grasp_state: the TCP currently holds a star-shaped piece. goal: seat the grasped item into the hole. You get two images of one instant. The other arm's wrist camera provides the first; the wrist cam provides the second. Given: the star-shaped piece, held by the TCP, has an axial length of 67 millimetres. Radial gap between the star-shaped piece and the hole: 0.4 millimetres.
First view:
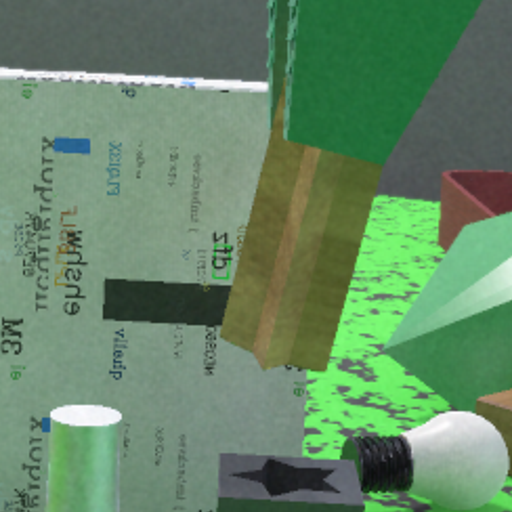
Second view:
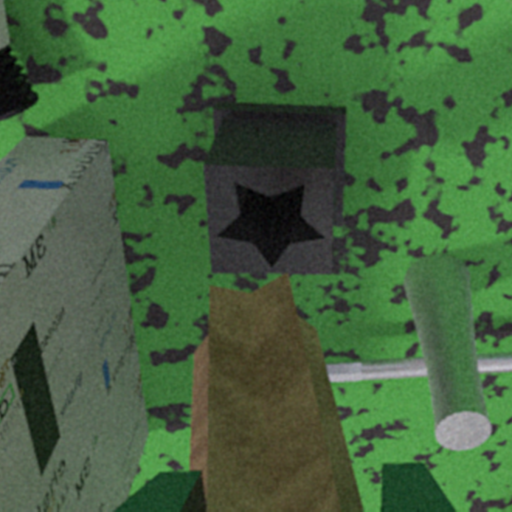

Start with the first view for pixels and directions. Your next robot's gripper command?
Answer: Swing the star-shaped piece's back end 11 degrees left and 11 degrees farther from the camera, pivoting on its leading end. Twist it 5 degrees clockwise, as seen from its back end. Shift the star-shaped piece 3.7 mm right. Then slide it straight in.
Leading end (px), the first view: (275, 351)
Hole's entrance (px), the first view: (289, 477)
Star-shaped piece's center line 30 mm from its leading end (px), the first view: (316, 194)
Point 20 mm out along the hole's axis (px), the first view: (295, 367)
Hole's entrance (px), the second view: (270, 223)
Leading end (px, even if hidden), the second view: (254, 321)
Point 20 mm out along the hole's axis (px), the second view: (256, 292)
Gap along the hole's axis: 22.7 mm
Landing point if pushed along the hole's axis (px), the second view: (270, 238)
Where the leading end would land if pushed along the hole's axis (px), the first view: (268, 476)
